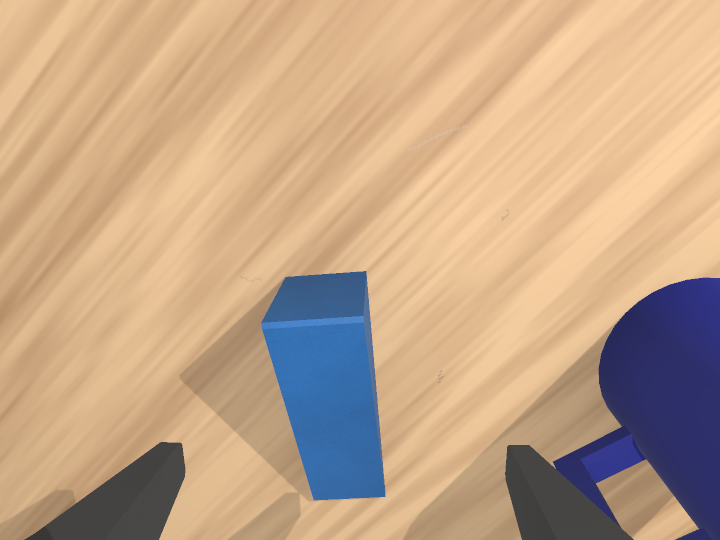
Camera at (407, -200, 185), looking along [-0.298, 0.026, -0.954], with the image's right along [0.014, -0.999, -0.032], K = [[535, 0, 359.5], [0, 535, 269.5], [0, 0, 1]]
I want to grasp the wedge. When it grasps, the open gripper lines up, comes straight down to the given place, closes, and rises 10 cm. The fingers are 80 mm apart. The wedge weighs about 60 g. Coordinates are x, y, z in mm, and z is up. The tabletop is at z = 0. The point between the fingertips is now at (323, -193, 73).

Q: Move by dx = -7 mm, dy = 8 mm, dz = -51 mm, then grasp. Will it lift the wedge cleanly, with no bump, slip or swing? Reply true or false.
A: true

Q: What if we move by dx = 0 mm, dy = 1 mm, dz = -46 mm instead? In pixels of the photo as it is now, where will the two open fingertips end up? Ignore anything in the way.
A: (228, 369) and (470, 370)

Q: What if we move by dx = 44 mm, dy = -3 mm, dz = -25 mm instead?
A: (213, 262) and (512, 260)

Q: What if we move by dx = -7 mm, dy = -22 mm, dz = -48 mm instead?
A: (299, 386) and (538, 387)

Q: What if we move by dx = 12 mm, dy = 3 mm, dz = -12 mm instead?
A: (183, 389) and (487, 390)

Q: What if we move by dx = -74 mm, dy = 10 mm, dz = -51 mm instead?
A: (221, 535) and (430, 537)

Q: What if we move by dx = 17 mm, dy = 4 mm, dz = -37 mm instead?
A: (207, 335) and (469, 335)

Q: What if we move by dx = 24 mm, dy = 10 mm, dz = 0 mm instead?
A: (133, 368) and (473, 369)
